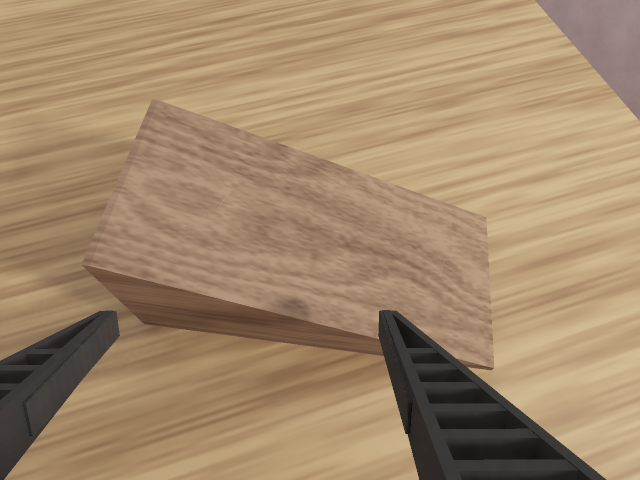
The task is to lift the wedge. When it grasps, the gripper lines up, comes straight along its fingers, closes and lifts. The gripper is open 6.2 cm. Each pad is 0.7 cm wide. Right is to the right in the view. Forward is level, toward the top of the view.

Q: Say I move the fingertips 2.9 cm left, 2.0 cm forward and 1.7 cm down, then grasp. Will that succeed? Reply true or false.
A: false

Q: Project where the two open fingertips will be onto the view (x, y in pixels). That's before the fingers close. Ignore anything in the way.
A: (55, 275) and (268, 275)
